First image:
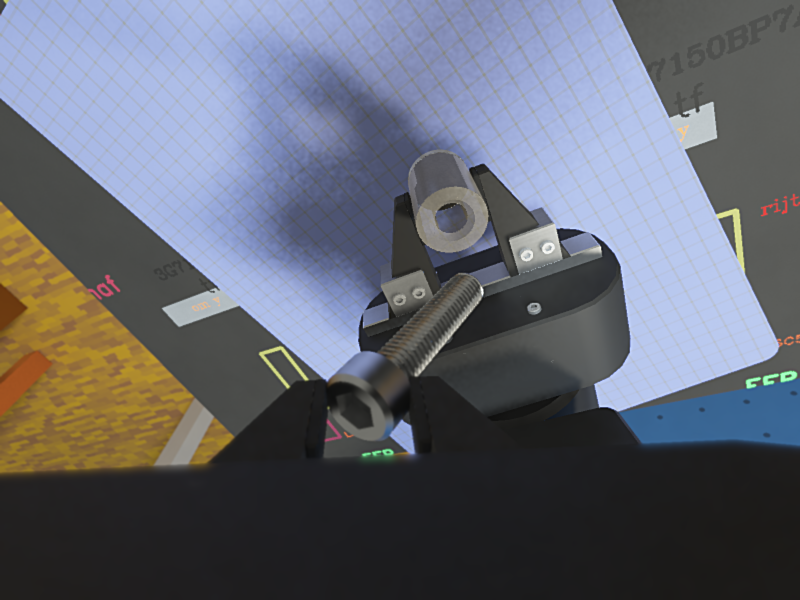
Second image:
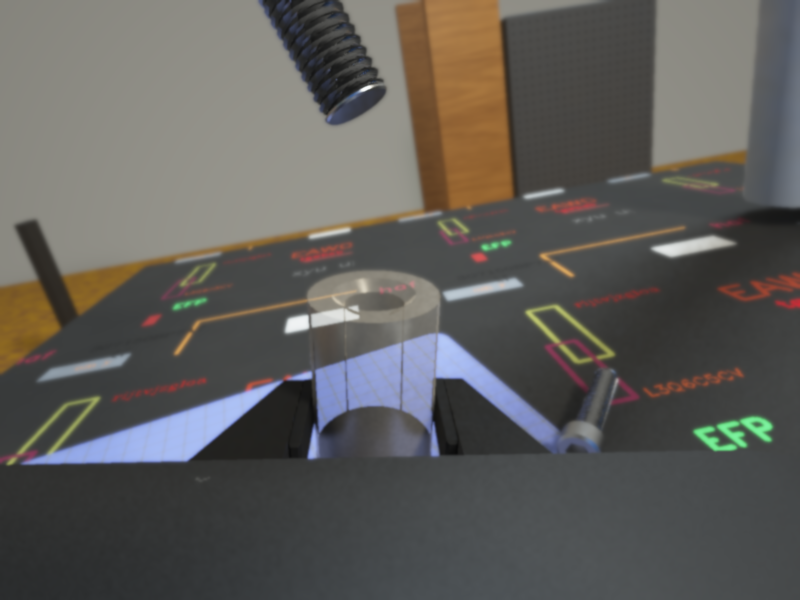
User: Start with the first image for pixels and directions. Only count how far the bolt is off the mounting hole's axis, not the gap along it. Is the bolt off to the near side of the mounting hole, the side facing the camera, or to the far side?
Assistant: far
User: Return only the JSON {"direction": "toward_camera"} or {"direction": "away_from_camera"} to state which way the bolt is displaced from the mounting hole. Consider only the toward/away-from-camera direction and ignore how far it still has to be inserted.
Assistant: {"direction": "away_from_camera"}
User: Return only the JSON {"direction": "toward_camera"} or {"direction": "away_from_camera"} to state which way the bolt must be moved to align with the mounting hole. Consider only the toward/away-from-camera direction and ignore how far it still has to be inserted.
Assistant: {"direction": "toward_camera"}
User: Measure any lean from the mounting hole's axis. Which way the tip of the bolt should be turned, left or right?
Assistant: It should be turned to the left.
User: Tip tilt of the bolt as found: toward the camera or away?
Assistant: As found, the tip is tilted 16.4° away from the camera.
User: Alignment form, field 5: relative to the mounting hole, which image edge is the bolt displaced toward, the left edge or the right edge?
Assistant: Left edge
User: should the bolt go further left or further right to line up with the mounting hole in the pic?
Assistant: further right
